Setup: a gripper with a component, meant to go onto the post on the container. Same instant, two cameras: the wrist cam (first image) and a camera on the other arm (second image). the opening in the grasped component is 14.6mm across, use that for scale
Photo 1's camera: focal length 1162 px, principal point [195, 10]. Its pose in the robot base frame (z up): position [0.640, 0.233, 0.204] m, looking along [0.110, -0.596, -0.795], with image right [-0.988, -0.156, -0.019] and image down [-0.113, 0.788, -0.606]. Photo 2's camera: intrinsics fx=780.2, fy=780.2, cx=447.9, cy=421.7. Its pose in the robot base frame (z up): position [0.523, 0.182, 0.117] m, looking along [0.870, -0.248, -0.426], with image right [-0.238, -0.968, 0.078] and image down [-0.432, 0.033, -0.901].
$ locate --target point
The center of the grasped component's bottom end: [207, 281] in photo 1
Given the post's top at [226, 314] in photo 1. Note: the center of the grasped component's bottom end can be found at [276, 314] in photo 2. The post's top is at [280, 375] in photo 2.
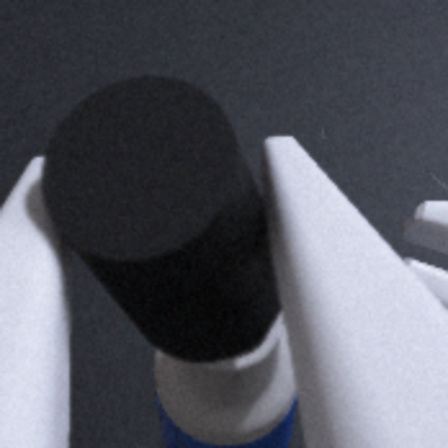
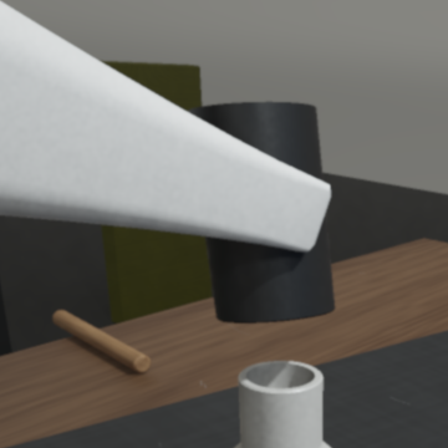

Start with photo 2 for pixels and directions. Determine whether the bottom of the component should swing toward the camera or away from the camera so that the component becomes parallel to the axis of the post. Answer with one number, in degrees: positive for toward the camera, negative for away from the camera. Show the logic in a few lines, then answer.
If it were straight, the component would be seen about 72° from end-on
It's seen about 83° from end-on
Its top leans 83 - 72 = 11° away from the camera, so its bottom points toward the camera
So: -11
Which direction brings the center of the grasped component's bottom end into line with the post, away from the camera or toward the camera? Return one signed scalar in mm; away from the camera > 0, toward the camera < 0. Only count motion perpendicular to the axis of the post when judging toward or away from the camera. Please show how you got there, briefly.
Photo 2: bottom at [276, 314], post at [280, 375]
Photo 1: bottom at [207, 281], post at [226, 314]
Let g be the gap along the axis, d the offset away from photo 2's camera, and s the offset to the right in photo 2
s ≈ -0.5 mm
In photo 2 it looks 10.1 mm out along the axis: 0.93 g + 0.38 d = 10.1
In photo 1 it looks -2.3 mm across the axis (right is positive): -0.98 d + 0.18 s = -2.3
Solving: g = 9.9 mm, d = 2.3 mm
So: -2.3
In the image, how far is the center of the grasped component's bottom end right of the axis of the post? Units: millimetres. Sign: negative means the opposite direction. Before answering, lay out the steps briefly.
Bottom at [276, 314], post at [280, 375]
Gap along the axis ≈ 10.0 mm
Pushed straight on, it lands at [277, 370]
Its miss has a component of 3.2 px left
Scale that way ≈ 6.01 px/mm
Offset = 3.2 / 6.01 = 0.5 mm
So: -0.5
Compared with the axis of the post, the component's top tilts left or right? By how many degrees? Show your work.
Bottom at [276, 314]
30 mm back along its center line: [254, 121]
If it were straight, that would be at [273, 121]
The difference has a component of 19.5 px left
At about 6.75 px/mm, that's 19.5 / 6.75 = 2.9 mm
Its top leans asin(2.9 / 30) = 6° that way, so its bottom points right
So: 6° left
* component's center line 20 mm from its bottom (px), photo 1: [166, 213]
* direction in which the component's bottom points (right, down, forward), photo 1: [0.22, 0.54, 0.81]
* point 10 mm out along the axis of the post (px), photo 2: [280, 318]
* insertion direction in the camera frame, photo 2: [-0.08, 0.90, 0.43]
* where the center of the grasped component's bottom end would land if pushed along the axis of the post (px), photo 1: [208, 315]
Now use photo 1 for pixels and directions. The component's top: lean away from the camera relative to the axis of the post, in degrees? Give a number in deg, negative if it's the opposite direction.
-3
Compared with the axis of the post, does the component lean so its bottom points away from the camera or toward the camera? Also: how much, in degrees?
3° away
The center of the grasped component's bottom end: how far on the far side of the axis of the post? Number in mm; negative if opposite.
-0.1
